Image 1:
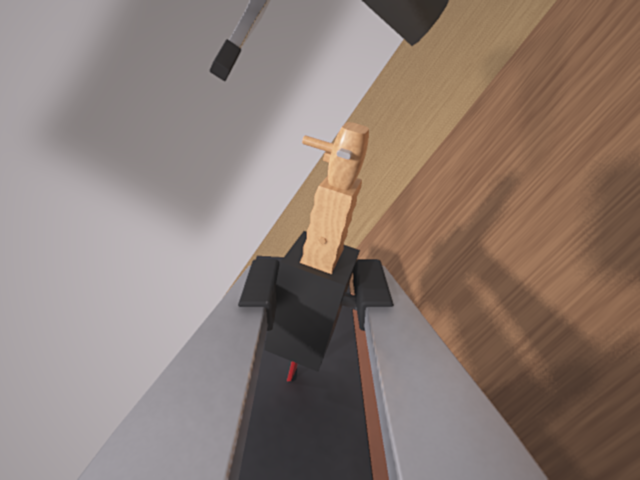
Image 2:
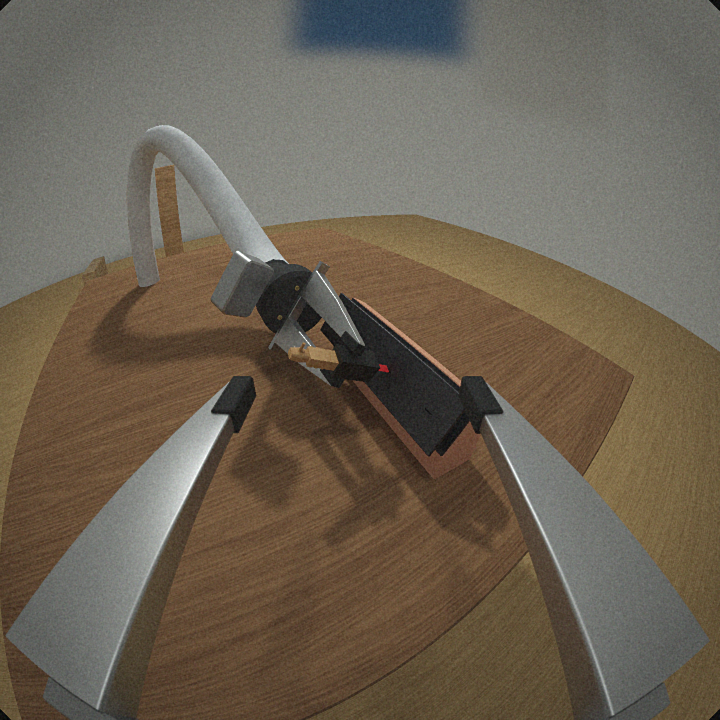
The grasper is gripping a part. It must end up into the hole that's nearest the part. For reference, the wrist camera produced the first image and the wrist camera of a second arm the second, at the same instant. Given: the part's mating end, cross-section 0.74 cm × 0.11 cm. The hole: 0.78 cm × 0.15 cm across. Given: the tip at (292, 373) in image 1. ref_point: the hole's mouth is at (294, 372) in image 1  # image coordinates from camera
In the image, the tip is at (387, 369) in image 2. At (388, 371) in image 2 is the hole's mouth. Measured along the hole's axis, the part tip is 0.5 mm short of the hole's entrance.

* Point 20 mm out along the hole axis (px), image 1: (296, 329)
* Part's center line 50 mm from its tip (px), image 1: (321, 258)
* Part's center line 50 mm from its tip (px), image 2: (335, 360)
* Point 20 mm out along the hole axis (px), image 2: (371, 365)
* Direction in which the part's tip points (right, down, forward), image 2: [0.81, 0.14, 0.56]
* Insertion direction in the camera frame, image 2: [0.72, 0.23, 0.65]
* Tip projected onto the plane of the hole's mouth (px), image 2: (387, 369)
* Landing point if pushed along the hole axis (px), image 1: (292, 374)
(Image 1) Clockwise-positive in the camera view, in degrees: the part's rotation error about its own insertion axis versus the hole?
17°
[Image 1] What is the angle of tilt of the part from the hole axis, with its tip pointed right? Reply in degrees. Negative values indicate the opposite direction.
-8
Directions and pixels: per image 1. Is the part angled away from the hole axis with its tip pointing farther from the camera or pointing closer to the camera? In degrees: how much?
Farther, 4 degrees
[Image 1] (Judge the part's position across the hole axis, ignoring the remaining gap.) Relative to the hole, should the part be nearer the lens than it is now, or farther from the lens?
Farther
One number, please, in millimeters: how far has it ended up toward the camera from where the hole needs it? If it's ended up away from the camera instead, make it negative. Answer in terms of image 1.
+1 mm
